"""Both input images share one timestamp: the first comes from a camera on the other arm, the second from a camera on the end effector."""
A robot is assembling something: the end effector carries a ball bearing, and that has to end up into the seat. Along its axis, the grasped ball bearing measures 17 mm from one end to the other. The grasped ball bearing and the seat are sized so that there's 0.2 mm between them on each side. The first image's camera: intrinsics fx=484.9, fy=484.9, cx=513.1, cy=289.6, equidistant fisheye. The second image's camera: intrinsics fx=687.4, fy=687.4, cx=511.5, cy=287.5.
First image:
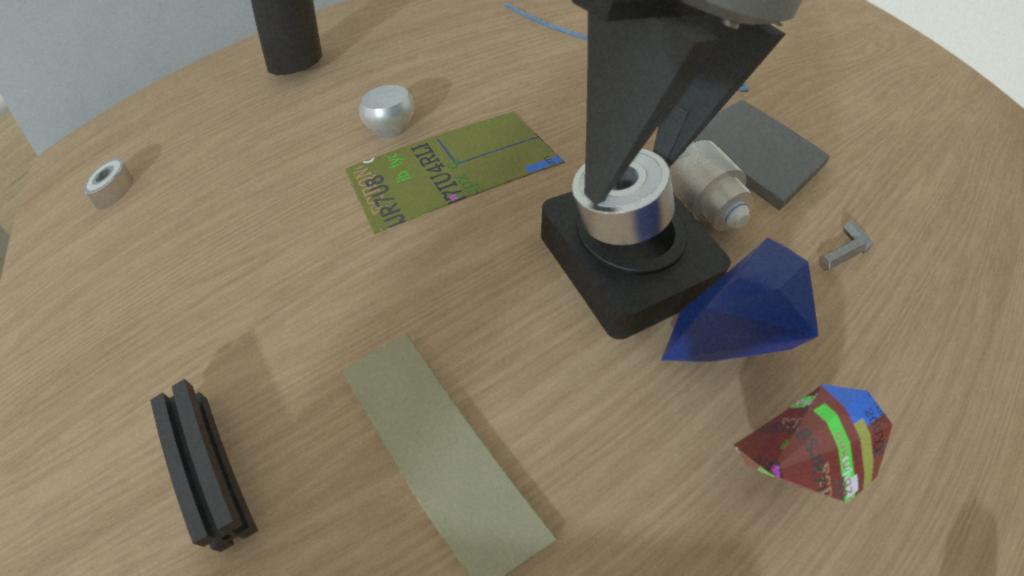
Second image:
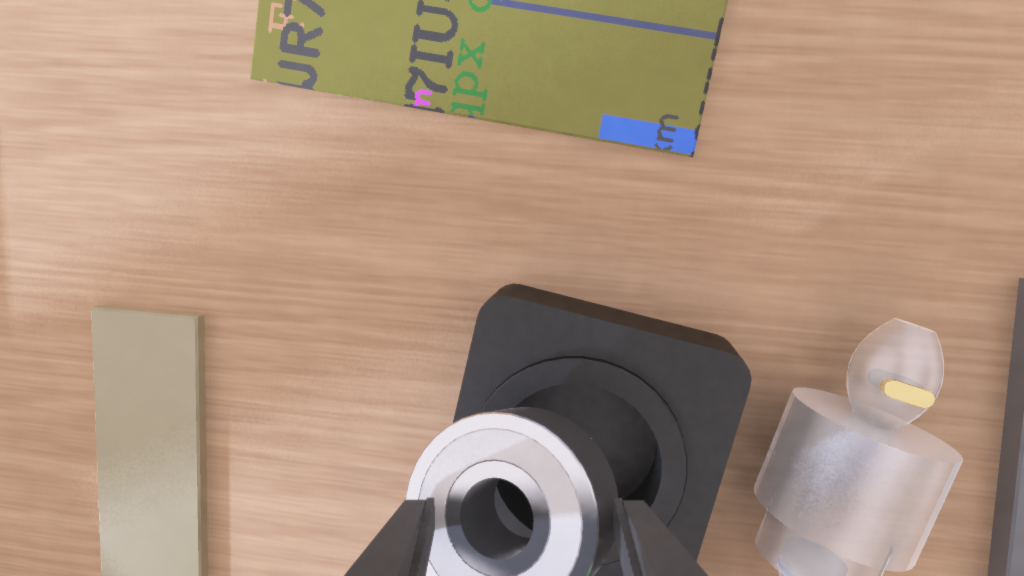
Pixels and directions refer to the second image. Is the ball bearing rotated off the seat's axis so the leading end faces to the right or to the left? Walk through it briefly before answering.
Leading end at [527, 501]
10 mm back along its center line: [510, 510]
If it were straight, that would be at [521, 523]
The difference has a component of 13.3 px to the left
At about 5.07 px/mm, that's 13.3 / 5.07 = 2.6 mm
Its tail end leans asin(2.6 / 10) = 15° that way, so its leading end points to the right
Answer: Right

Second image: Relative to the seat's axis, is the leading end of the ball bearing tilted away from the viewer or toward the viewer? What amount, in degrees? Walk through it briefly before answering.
Leading end at [527, 501]
10 mm back along its center line: [510, 510]
If it were straight, that would be at [521, 523]
The difference has a component of 9.4 px toward the viewer
At about 4.71 px/mm, that's 9.4 / 4.71 = 2.0 mm
Its tail end leans asin(2.0 / 10) = 12° that way, so its leading end points away from the viewer
Answer: Away, 12°

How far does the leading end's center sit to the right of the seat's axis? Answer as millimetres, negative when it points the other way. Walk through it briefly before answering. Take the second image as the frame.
Leading end at [527, 501], seat at [575, 465]
Gap along the axis ≈ 17.2 mm
Pushed straight in, it lands at [535, 468]
Its miss has a component of 38.7 px to the left
Scale that way ≈ 4.29 px/mm
Offset = 38.7 / 4.29 = 9.0 mm
Answer: -9.0

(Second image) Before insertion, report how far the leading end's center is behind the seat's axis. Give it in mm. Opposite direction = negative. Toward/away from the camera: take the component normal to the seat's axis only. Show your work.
The second image: leading end at [527, 501], seat at [575, 465]
The first image: leading end at [627, 209], seat at [633, 226]
Let g be the gap along the axis, d the offset away from the second image's camera, and s the offset to the right in the second image
s ≈ -9.0 mm
In the second image it looks 8.6 mm out along the axis: 0.39 g + 0.92 d + 0.06 s = 8.6
In the first image it looks 6.3 mm out along the axis: 0.71 g - 0.46 d + 0.53 s = 6.3
Solving: g = 17.3 mm, d = 2.6 mm
Answer: 2.6
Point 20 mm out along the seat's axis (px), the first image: [641, 193]
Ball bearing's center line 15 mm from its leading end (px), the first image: [621, 182]
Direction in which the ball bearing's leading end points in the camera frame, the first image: [0.33, 0.59, 0.73]
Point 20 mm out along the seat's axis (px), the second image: [570, 504]
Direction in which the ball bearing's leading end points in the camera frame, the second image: [0.35, 0.10, 0.93]
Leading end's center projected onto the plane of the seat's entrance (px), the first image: [621, 237]
